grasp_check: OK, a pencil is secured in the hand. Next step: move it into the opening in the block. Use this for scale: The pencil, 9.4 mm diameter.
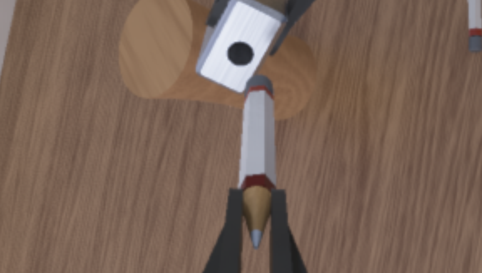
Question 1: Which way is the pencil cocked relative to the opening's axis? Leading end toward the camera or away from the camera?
away

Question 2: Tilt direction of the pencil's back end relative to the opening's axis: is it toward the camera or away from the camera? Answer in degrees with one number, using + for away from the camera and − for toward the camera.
-8

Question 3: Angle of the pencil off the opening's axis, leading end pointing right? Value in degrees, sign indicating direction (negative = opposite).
-1

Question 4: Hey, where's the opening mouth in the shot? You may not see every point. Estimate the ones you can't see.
x=240, y=53

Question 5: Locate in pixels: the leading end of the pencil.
x=259, y=86

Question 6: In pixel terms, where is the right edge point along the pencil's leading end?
x=270, y=88

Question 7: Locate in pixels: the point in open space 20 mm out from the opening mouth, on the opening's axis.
x=236, y=78

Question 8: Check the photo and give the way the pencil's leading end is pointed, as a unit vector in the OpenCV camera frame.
[0.00, -0.36, 0.93]

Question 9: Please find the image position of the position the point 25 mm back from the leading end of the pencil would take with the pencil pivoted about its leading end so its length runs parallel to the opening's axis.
x=255, y=124

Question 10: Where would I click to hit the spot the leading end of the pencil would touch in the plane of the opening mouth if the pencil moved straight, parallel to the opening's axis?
x=262, y=56

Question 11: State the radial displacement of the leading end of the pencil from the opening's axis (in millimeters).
8.1
